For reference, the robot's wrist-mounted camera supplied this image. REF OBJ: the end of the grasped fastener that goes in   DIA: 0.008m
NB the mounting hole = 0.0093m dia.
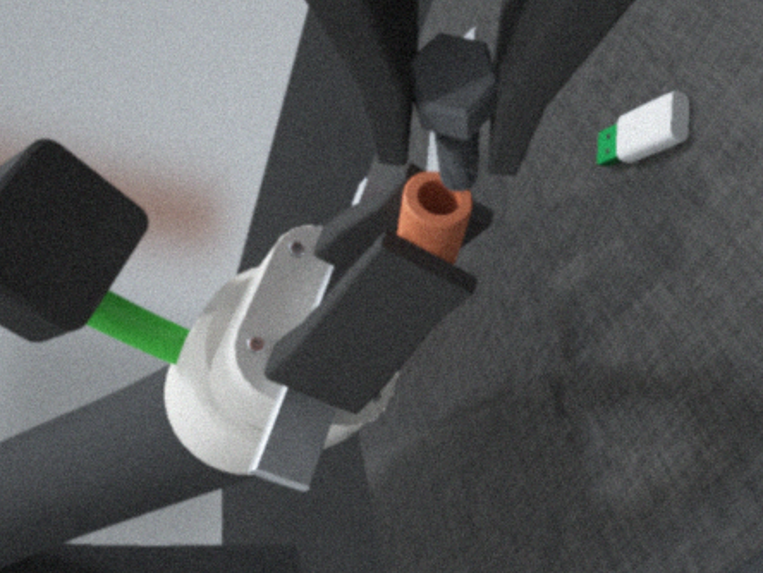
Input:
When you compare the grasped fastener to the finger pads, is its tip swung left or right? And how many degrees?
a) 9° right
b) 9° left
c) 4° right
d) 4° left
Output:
c
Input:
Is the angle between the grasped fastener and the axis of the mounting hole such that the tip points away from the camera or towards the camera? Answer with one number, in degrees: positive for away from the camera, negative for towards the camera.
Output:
19
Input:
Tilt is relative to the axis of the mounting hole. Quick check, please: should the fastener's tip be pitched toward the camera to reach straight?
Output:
Yes
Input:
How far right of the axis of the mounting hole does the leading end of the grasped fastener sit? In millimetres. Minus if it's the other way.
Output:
3.0
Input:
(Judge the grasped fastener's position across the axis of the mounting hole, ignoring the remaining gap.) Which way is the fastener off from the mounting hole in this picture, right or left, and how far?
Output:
Right, 3.0 mm
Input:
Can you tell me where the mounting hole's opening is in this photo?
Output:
(438, 197)
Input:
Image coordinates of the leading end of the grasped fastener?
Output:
(459, 174)
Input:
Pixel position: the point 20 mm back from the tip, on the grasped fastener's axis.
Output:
(456, 128)
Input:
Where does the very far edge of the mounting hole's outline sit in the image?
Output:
(443, 180)
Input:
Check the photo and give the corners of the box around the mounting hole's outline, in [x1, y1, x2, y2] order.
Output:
[417, 179, 460, 215]
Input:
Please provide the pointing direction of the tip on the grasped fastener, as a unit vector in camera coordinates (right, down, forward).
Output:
[-0.01, 0.17, 0.98]
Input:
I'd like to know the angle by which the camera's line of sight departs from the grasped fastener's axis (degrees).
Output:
23
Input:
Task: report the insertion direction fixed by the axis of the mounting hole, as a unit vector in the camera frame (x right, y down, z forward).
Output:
[-0.20, 0.45, 0.87]
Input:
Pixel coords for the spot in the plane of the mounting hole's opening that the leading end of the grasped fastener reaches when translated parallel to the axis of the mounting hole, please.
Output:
(452, 199)
